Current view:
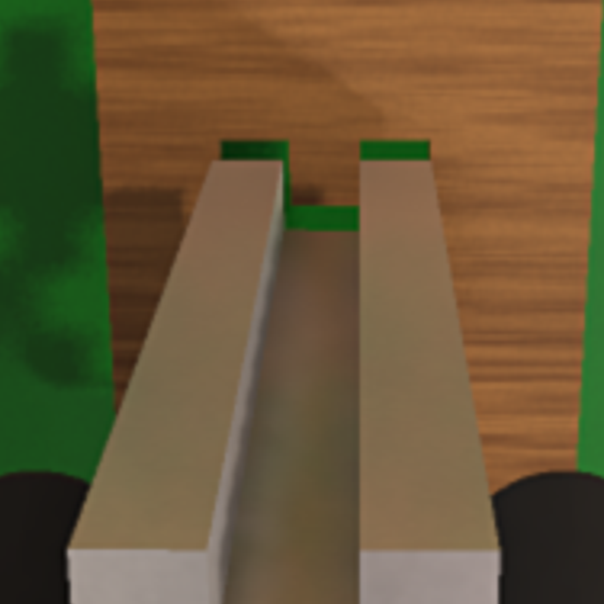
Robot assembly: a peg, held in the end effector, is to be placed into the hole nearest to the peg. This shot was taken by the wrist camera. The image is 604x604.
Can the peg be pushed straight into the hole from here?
Yes. It's lined up and straight, so push it straight in.
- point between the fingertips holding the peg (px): [301, 519]
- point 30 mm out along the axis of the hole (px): [320, 326]
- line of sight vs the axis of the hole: 14°

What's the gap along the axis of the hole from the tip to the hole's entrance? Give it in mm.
Unclear when looking along the axis: probably 0 to 15 mm. A look from the side would settle it.
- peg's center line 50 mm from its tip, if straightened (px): [311, 444]
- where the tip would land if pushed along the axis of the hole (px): [323, 242]
